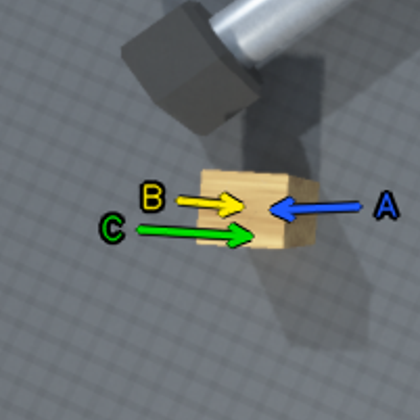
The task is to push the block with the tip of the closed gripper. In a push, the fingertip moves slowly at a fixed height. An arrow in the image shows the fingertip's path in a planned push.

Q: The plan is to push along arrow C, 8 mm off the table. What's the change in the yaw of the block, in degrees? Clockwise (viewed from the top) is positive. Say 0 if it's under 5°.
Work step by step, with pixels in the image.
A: The push goes from (140, 229) to (248, 236).
In the image, it goes mostly right.
The center of mass is at (263, 210). Projected to the push's height, it's at (274, 210).
The push's line passes below the center of mass.
Pushing right, below the center of mass, turns it counterclockwise.
Answer: -14
